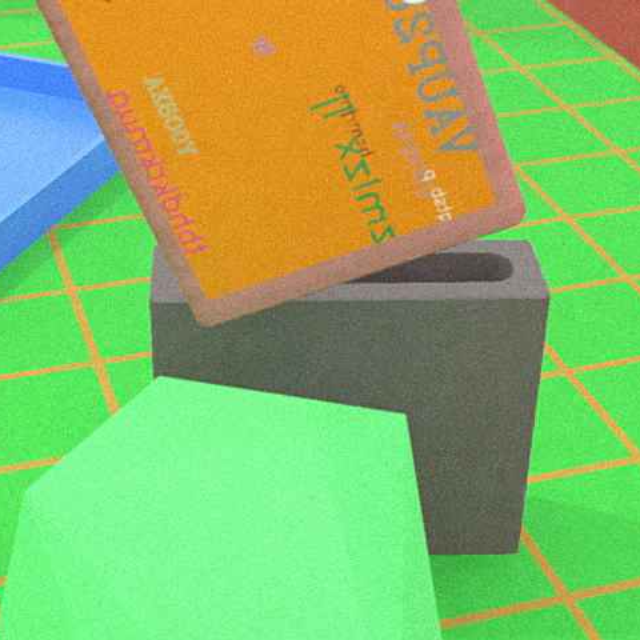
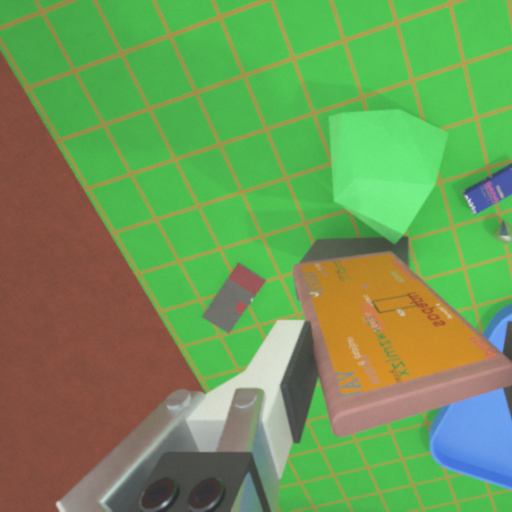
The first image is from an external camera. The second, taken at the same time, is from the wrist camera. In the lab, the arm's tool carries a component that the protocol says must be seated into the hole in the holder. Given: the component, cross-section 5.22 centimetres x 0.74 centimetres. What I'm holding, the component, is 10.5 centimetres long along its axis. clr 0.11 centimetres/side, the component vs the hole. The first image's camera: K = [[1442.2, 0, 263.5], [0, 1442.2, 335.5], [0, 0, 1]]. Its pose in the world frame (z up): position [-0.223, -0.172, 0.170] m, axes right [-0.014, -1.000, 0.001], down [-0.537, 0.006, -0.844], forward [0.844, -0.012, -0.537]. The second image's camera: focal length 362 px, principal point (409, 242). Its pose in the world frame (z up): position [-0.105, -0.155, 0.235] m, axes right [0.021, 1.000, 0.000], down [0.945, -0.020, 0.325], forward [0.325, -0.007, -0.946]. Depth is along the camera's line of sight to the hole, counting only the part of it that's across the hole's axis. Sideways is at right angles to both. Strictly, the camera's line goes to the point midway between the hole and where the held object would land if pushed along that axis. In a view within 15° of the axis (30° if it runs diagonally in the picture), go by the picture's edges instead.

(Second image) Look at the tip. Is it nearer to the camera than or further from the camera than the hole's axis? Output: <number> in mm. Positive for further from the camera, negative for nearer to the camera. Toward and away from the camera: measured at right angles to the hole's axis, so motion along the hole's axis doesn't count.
-14.7

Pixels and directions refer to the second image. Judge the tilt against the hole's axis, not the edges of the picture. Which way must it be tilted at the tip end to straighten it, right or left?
right

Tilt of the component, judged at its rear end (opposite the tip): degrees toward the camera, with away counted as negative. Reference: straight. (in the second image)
10°

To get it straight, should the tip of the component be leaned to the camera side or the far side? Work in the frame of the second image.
Lean it 10° to the camera side.

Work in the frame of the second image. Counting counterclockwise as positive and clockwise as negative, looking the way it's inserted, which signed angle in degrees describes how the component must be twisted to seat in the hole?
2°

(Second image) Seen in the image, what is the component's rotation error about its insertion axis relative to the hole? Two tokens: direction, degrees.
clockwise 2

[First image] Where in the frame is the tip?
(359, 267)

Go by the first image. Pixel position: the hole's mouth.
(346, 268)

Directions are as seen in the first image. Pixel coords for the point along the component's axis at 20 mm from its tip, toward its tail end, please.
(312, 155)

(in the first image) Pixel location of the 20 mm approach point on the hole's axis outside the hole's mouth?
(350, 156)

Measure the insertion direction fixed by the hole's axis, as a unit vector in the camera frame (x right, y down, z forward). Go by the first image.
[0.00, 0.84, 0.54]

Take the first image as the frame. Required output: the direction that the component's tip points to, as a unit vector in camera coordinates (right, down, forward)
[0.37, 0.77, 0.52]

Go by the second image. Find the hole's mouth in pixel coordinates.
(351, 284)

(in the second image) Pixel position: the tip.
(345, 263)

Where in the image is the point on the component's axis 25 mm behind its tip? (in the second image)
(357, 281)

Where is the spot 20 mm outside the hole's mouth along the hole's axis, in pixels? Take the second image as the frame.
(345, 301)

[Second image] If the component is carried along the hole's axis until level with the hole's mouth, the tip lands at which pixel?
(348, 256)

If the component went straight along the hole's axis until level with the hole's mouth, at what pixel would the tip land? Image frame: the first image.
(356, 321)

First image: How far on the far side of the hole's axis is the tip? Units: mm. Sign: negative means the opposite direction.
-16.2

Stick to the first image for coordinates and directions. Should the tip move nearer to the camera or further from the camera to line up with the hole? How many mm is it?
further, 16.2 mm

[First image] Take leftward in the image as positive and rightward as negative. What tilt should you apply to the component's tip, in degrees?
22°

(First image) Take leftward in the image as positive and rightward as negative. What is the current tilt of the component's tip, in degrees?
-22°

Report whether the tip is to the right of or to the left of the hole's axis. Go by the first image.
right
